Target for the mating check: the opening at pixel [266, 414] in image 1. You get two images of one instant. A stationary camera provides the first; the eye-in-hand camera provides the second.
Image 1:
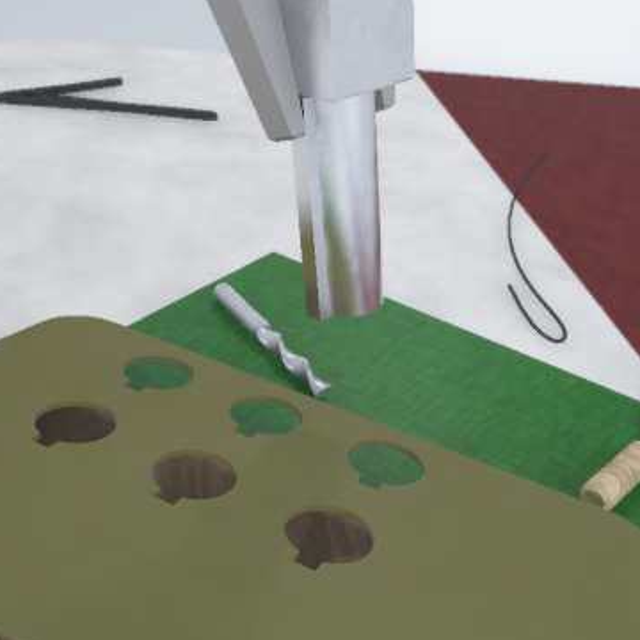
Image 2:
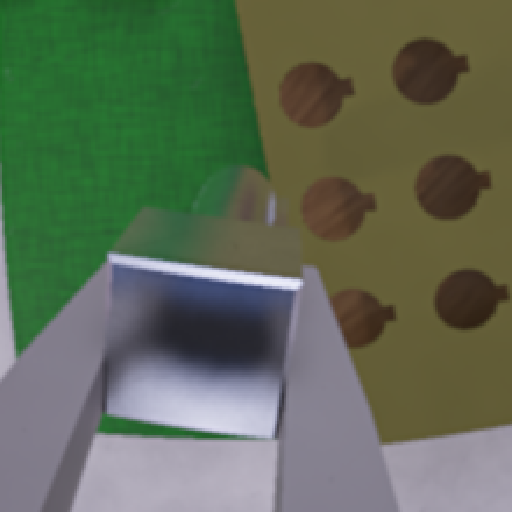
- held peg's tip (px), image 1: (347, 301)
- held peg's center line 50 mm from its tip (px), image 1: (337, 146)
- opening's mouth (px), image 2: (332, 209)
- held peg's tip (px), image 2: (238, 201)
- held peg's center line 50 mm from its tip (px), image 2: (221, 259)
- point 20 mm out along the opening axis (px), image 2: (325, 217)
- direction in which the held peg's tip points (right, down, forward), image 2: [0.02, -0.15, 0.99]
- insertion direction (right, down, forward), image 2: [0.20, 0.01, 0.98]
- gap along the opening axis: 36 mm
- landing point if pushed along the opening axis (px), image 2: (264, 189)
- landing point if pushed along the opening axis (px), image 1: (328, 398)
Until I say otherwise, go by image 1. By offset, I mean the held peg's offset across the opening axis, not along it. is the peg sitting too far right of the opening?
yes
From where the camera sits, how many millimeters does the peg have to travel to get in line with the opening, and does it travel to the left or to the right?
19 mm, to the left
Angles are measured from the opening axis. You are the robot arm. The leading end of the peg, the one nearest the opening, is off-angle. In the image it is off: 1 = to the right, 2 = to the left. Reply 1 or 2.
1
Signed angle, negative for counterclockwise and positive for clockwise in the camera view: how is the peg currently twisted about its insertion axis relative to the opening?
19°
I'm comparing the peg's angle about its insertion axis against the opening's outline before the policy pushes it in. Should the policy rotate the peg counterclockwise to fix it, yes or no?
Yes.
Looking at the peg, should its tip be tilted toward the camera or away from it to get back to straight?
toward
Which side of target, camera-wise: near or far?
Far.
